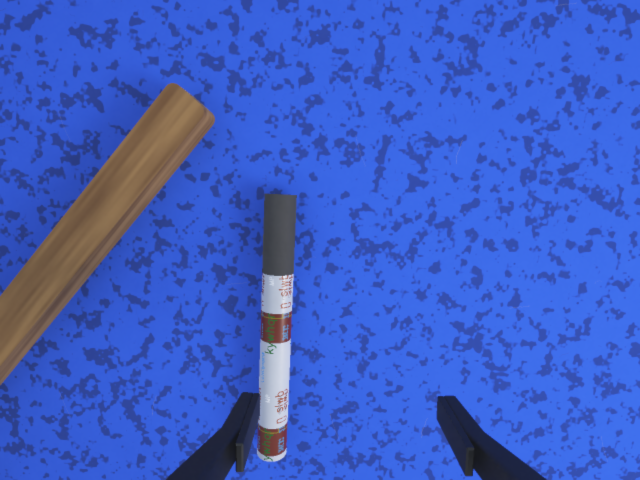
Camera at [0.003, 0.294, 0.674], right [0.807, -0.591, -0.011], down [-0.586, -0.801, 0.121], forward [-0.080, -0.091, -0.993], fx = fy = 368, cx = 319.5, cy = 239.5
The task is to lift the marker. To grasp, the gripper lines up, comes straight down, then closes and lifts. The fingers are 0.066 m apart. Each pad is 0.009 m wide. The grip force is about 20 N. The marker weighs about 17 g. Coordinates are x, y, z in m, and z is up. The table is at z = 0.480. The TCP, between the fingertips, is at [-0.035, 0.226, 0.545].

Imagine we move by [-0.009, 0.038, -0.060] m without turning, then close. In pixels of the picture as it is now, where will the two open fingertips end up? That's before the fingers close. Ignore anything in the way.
[222, 294] and [347, 296]

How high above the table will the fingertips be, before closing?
0.005 m

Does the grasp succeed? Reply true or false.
true
